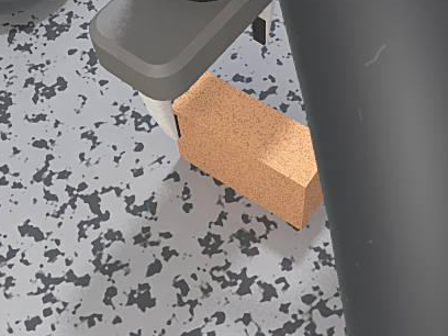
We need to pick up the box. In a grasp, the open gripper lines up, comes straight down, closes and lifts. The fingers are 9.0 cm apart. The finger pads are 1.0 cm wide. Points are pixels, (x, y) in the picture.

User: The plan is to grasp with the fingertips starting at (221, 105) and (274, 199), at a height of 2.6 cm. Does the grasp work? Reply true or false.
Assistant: false
